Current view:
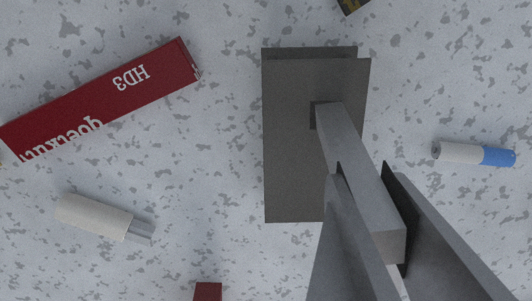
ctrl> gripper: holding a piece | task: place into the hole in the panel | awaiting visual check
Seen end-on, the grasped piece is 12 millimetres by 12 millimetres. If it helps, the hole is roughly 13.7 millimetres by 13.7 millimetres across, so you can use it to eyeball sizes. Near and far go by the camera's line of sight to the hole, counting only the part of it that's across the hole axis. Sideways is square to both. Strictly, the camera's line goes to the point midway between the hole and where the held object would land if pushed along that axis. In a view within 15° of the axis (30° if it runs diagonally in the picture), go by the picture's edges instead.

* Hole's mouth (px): (325, 115)
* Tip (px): (328, 115)
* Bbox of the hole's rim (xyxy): [309, 101, 341, 129]
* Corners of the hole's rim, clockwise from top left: (310, 101), (341, 101), (338, 128), (309, 129)
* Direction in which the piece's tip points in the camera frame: [0.00, -0.49, 0.87]
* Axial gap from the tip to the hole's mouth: 0.19 cm
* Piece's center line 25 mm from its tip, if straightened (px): (339, 140)
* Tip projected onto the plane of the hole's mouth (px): (328, 113)
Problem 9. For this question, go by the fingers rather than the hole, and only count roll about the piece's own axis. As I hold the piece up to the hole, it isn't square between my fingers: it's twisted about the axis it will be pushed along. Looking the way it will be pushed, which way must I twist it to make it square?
Clockwise
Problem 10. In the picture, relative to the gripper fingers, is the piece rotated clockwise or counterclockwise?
It's rotated counterclockwise.
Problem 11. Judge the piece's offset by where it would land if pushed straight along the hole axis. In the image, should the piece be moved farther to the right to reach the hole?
No
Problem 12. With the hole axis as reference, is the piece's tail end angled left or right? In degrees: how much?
1.1° left
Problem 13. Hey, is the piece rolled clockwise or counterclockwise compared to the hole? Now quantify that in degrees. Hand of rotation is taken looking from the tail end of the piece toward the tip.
7.2° counterclockwise
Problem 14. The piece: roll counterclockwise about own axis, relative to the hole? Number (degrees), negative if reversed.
7.2
